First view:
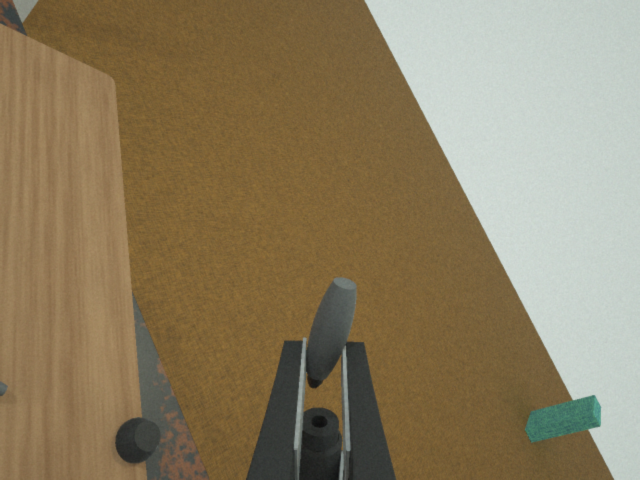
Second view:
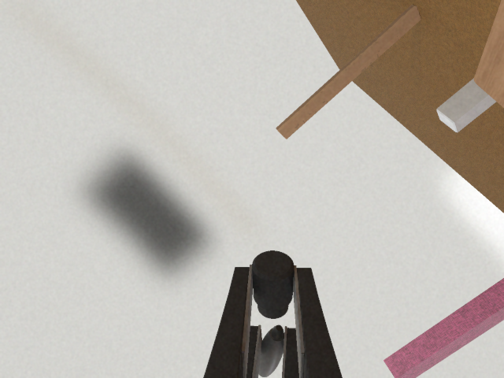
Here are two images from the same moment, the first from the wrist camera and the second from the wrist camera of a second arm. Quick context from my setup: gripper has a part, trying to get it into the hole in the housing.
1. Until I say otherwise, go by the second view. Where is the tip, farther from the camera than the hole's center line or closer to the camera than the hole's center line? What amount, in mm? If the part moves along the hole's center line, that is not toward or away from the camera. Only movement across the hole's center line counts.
Closer, 0.2 mm

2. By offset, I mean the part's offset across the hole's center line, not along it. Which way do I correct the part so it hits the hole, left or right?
left

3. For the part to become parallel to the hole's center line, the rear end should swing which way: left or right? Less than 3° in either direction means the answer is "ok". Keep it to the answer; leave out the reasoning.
Right
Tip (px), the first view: (313, 385)
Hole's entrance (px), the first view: (319, 421)
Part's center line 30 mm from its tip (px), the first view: (339, 300)
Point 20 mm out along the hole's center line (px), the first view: (323, 369)
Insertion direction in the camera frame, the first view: [-0.06, 0.92, 0.39]
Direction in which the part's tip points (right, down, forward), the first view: [-0.25, 0.90, 0.36]
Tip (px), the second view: (279, 327)
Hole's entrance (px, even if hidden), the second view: (272, 305)
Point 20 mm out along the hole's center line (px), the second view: (272, 336)
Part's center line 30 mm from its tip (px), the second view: (266, 364)
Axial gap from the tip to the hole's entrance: 13.8 mm
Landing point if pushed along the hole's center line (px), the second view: (279, 306)
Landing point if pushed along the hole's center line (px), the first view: (310, 421)
